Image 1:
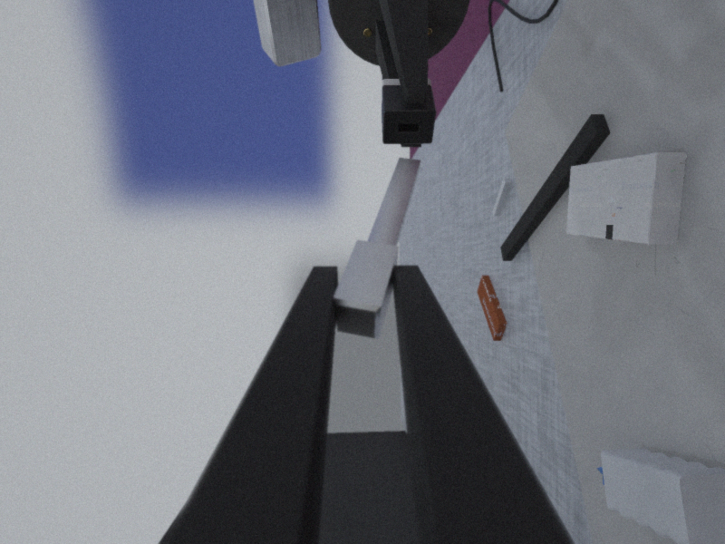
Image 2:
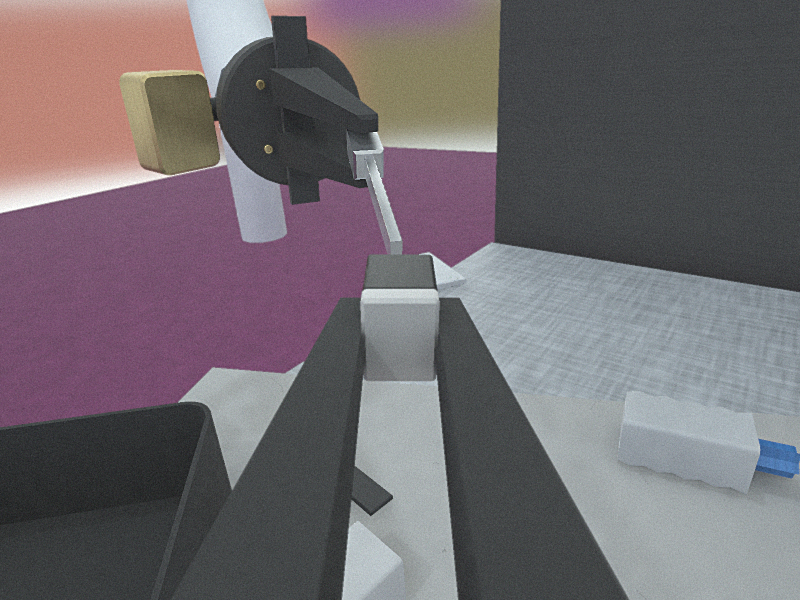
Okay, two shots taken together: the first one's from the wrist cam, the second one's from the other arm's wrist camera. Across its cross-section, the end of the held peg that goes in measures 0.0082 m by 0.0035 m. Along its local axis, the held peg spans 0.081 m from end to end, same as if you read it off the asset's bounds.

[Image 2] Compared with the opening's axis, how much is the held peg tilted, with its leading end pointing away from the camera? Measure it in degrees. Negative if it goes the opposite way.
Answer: +14
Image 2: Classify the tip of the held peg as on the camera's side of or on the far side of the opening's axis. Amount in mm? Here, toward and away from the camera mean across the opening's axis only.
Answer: Camera's side, 1.2 mm
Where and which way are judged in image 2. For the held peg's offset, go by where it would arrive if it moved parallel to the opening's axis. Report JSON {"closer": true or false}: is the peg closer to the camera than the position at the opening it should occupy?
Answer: {"closer": true}
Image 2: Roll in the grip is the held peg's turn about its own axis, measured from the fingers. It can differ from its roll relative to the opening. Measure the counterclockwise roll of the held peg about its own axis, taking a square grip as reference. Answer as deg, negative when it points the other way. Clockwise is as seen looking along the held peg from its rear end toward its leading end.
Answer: -1
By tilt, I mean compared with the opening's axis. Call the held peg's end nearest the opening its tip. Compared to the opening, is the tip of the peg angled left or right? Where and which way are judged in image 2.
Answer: Right.
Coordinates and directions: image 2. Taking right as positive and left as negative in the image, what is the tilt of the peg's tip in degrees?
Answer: 11°
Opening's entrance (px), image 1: x=408, y=128
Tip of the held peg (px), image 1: x=409, y=163
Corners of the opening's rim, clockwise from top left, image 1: x=398, y=124, x=419, y=124, x=418, y=132, x=397, y=132
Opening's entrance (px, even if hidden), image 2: x=399, y=291
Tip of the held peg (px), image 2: x=396, y=252
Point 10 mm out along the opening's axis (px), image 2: x=399, y=275
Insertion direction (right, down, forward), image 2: [0.00, 0.46, -0.89]
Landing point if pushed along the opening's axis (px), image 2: x=395, y=287
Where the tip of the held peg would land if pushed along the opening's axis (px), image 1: x=405, y=125
